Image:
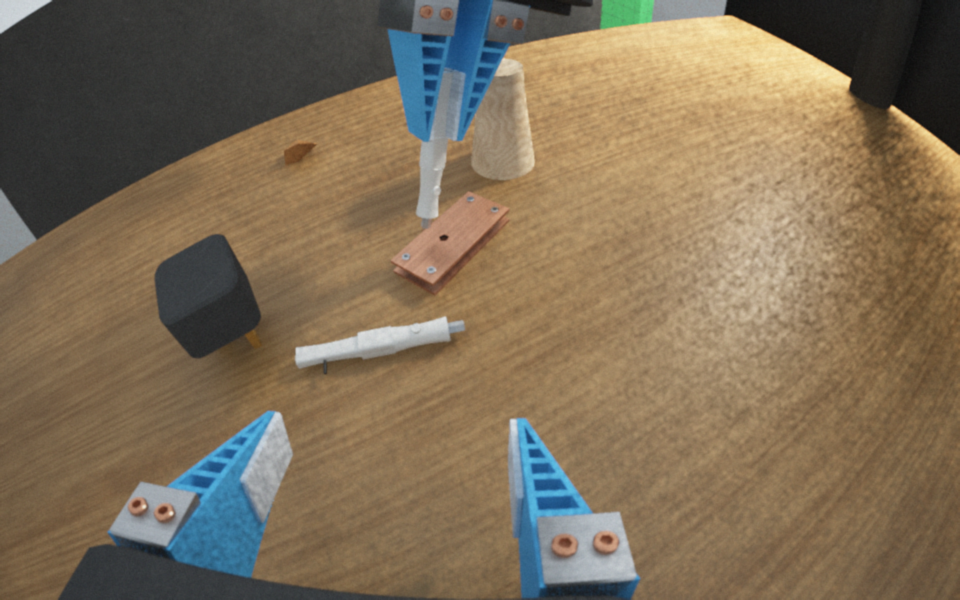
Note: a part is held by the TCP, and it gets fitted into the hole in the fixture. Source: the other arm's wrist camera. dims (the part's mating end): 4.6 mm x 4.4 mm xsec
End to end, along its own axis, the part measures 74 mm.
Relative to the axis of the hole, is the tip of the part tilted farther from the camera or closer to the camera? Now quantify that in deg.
Closer, 16°

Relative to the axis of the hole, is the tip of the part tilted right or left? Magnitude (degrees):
Left, 14°

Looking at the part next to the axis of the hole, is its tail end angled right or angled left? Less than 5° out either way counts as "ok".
Right

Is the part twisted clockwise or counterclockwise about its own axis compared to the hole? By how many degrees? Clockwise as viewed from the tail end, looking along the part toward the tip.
Hard to tell from this view: probably between 17° clockwise and 20° counterclockwise. A closer look or another angle would help.

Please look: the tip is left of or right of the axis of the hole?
Left

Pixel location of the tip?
[425, 227]

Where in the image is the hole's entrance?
[443, 237]

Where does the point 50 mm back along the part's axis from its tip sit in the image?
[436, 125]

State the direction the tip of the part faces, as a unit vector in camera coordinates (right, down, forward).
[-0.14, 0.83, 0.54]

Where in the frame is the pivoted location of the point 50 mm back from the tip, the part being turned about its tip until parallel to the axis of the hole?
[410, 138]
